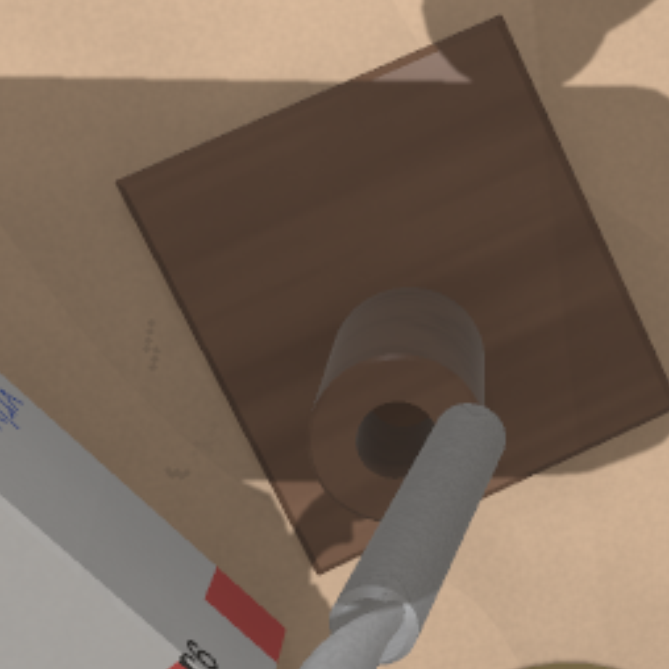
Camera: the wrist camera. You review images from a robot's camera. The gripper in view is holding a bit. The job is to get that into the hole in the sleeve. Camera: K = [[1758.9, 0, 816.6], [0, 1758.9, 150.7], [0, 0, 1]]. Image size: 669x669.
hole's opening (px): [396, 440]
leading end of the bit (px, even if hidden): [471, 433]
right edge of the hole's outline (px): [437, 442]
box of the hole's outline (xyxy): [355, 401, 437, 478]
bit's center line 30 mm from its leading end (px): [367, 639]
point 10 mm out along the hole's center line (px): [391, 475]
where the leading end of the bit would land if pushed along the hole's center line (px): [472, 361]
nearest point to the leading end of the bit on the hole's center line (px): [384, 525]

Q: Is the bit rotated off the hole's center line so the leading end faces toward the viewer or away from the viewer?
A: toward

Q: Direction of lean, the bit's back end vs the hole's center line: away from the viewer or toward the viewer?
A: away

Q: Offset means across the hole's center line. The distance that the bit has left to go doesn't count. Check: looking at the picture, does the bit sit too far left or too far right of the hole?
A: Too far right

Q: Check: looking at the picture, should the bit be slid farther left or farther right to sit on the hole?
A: Farther left

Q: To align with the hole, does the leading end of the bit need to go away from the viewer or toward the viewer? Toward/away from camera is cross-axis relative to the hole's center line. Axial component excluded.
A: away
